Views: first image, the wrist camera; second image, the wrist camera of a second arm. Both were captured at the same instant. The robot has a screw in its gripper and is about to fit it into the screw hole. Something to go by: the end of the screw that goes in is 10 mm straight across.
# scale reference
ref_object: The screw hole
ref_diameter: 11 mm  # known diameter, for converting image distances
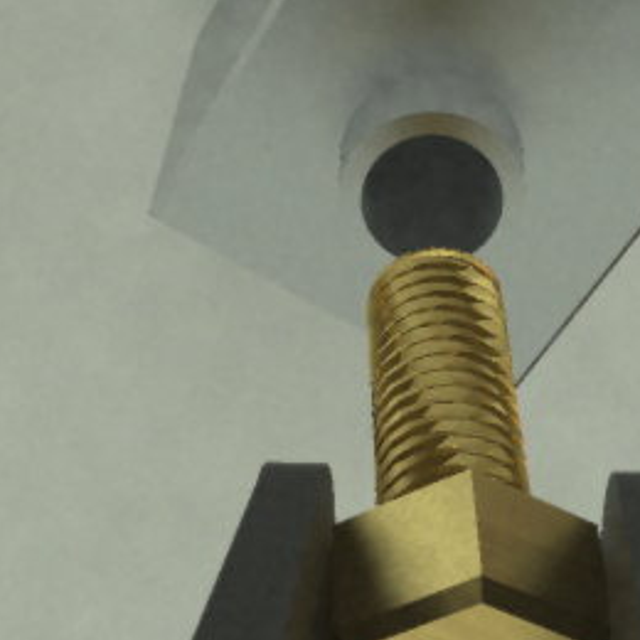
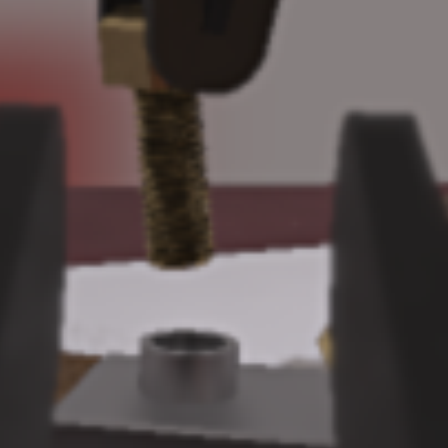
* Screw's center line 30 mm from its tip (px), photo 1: [463, 613]
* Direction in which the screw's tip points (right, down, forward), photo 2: [0.09, 0.95, 0.29]
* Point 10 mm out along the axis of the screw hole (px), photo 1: [432, 265]
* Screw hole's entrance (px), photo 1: [431, 201]
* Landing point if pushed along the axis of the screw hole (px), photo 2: [179, 342]
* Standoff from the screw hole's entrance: 1.22 cm
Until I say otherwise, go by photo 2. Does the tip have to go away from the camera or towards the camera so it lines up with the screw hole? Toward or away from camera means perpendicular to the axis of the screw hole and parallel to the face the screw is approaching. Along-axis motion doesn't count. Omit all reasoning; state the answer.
Away
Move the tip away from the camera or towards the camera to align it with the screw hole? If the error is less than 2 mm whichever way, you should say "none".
none
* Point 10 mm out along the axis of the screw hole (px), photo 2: [190, 274]
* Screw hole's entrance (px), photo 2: [189, 341]
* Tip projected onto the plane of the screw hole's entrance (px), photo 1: [433, 221]
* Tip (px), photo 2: [181, 260]
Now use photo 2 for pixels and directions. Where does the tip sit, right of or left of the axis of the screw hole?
Left
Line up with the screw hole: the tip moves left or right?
Right
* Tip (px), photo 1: [434, 300]
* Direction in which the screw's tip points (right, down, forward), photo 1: [-0.04, -0.74, 0.68]
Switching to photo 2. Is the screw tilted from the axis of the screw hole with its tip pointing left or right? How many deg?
Right, 6°
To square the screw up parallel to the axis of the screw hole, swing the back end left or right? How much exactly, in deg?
Right, 6°
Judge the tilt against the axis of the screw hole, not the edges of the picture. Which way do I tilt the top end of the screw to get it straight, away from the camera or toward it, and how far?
Away from the camera, 6 degrees
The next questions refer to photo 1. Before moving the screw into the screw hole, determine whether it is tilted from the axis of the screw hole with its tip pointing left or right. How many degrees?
Left, 3°
